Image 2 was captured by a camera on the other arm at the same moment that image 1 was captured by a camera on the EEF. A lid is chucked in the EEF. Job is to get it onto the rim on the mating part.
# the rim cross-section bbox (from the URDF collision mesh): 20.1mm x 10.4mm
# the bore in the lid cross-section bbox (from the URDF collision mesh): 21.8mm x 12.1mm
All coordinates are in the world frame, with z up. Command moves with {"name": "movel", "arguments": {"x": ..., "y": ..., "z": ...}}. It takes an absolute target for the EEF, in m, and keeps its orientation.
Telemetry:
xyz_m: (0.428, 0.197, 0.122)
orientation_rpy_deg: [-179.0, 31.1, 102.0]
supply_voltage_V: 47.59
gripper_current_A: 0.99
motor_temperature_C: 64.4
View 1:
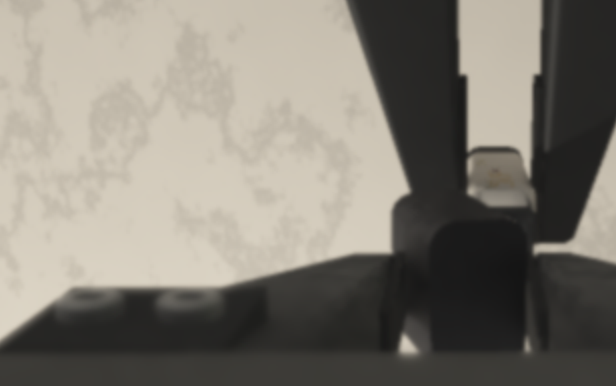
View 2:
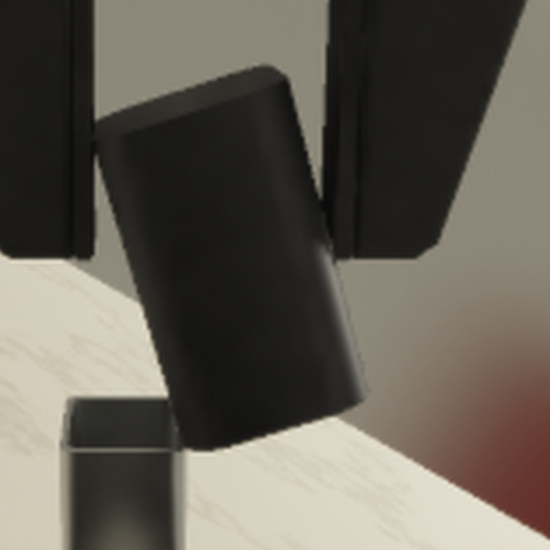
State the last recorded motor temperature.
64.4 C
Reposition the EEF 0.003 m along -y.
{"name": "movel", "arguments": {"x": 0.428, "y": 0.194, "z": 0.122}}
